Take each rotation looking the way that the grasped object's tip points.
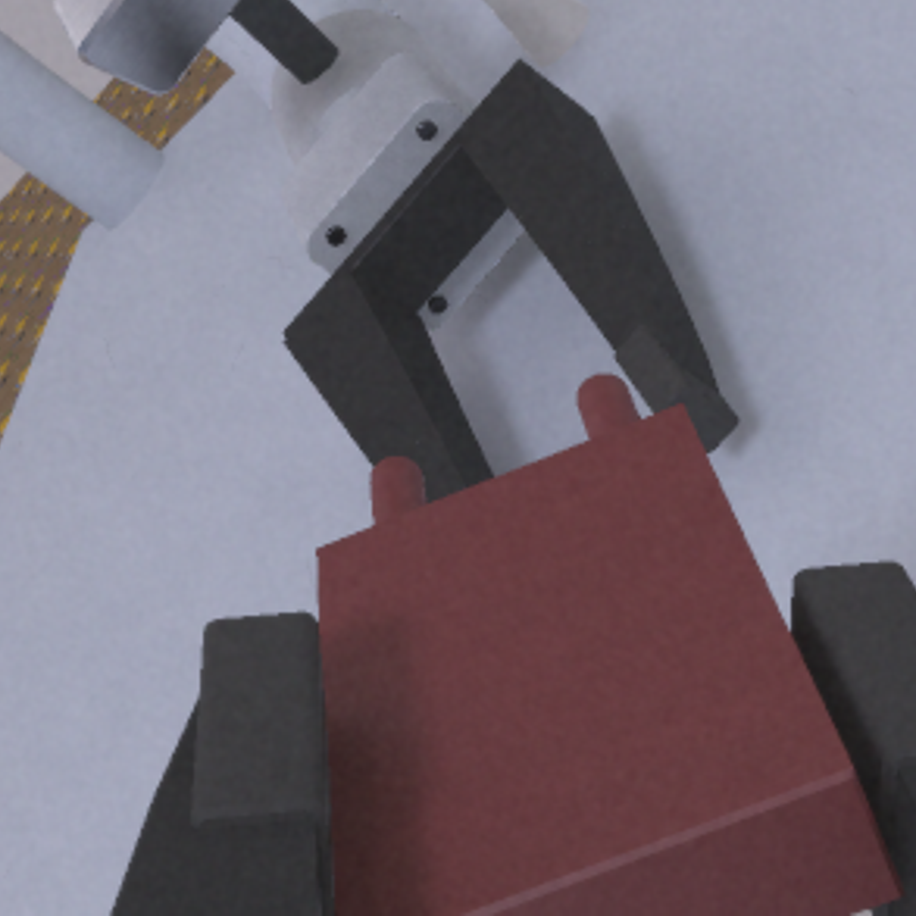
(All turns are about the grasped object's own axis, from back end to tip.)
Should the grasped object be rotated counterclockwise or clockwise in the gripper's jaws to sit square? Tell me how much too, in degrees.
Clockwise, 19.2°
